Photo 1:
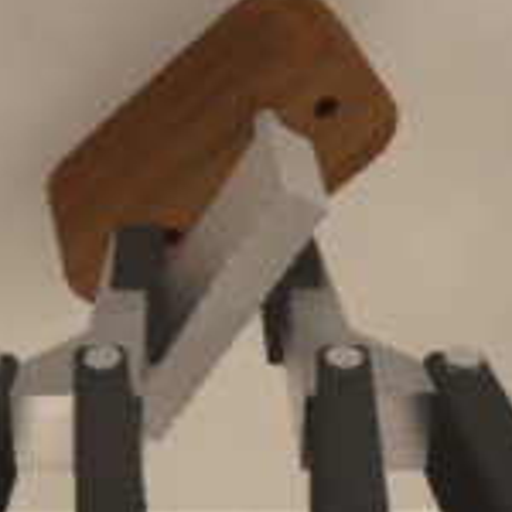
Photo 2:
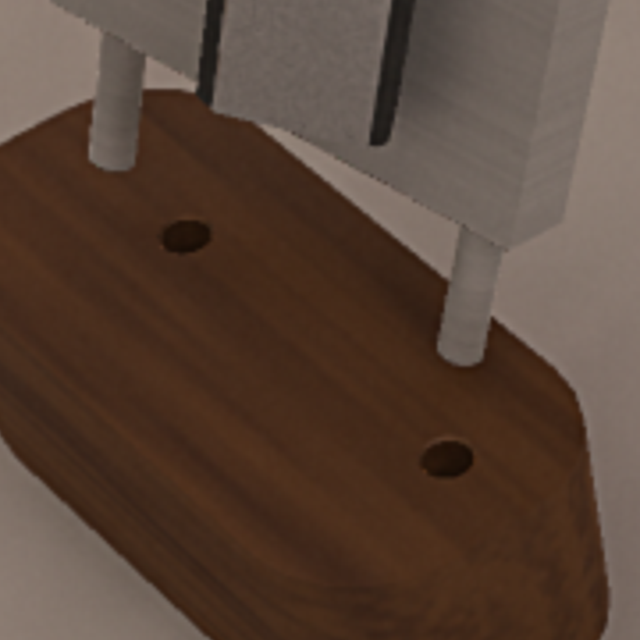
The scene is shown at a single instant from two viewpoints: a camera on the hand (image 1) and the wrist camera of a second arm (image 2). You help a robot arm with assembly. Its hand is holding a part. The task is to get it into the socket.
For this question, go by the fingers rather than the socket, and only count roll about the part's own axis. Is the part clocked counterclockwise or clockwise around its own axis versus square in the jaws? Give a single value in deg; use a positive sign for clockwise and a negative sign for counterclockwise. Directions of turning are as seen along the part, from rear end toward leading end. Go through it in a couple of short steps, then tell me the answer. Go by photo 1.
Across its leading end, its midline runs from (200, 199) to (218, 208)
Square in the fingers, that would run from (198, 203) to (219, 203)
So it's rolled about 30° clockwise
Final answer: 30

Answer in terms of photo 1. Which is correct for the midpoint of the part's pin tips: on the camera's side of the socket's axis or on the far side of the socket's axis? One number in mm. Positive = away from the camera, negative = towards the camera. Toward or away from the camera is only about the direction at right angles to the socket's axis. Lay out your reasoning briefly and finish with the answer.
Photo 1: leading end at (209, 203), socket at (245, 175)
Photo 2: leading end at (283, 260), socket at (312, 342)
Let g be the gap along the axis, d the offset away from photo 1's camera, and s the offset to the right in photo 1
s ≈ -8.1 mm
In photo 1 it looks 2.1 mm out along the axis: 0.72 g + 0.7 d + 0.02 s = 2.1
In photo 2 it looks -0.8 mm across the axis (right is positive): -1.0 d + 0.07 s = -0.8
Solving: g = 2.9 mm, d = 0.2 mm
Final answer: 0.2

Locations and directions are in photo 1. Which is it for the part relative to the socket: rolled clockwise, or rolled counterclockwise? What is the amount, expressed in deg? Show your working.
Across its leading end, its midline runs from (200, 199) to (218, 208)
Matched to the socket, that would run from (201, 196) to (216, 210)
So it's rolled about 16° counterclockwise
Final answer: counterclockwise, 16°

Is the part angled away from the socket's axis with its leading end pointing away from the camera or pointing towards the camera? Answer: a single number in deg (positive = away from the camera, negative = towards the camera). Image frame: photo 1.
20

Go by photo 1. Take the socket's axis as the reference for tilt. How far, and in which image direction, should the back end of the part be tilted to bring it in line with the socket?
8° to the right

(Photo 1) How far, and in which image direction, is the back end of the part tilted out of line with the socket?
8° to the left

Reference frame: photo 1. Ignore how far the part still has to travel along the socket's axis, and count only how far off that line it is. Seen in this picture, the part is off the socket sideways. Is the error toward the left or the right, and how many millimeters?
Toward the left, 8.1 mm

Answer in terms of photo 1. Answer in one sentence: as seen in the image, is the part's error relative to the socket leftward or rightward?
Its error is leftward.
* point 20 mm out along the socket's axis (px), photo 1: (279, 251)
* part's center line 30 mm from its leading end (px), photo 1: (214, 293)
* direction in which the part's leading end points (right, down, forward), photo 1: [-0.02, -0.47, 0.88]
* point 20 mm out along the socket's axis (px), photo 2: (270, 167)
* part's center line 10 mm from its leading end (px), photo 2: (297, 161)
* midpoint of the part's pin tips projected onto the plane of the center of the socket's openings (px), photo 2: (288, 283)
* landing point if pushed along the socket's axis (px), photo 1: (205, 193)

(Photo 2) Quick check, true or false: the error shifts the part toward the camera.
False
